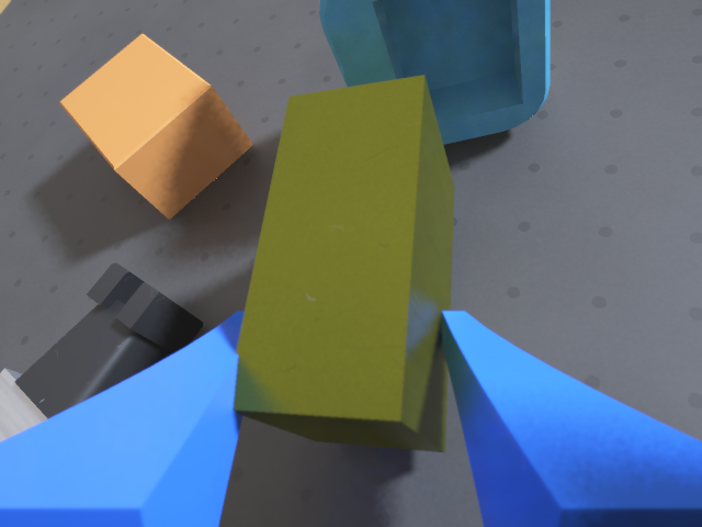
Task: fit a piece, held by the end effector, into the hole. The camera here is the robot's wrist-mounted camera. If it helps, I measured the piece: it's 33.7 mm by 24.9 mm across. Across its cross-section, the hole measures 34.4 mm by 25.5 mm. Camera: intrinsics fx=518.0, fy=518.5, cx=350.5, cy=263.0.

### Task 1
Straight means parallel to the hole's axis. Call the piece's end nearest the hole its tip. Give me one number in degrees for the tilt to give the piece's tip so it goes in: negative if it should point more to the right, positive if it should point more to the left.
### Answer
+7°
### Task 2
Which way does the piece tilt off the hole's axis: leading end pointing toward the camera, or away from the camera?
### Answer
Toward
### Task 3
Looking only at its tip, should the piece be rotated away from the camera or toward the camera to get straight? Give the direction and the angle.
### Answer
Away from the camera, 4°
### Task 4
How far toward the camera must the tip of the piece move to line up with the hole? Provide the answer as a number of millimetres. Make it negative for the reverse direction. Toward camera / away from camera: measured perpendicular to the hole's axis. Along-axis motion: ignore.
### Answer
+4.3
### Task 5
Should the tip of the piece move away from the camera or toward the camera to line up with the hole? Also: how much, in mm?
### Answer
Toward, 4.3 mm
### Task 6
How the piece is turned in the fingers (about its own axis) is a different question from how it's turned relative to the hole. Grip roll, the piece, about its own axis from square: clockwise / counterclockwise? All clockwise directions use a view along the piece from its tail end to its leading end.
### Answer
Counterclockwise
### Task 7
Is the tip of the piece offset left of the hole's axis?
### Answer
Yes
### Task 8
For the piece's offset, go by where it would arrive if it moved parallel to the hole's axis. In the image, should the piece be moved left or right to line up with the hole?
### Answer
Right
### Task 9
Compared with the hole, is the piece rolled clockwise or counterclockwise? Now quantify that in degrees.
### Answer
0°
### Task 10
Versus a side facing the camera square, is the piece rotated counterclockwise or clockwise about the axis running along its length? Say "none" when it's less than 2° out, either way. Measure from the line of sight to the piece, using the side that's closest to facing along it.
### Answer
Counterclockwise
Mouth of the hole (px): (455,57)
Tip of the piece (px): (379,146)
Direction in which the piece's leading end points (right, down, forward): [0.11, -0.91, 0.41]
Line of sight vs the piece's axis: 53°
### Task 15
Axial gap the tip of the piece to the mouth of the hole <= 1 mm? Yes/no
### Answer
No
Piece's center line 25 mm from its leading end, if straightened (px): (383,252)
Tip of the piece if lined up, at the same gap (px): (464,119)
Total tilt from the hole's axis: 9°
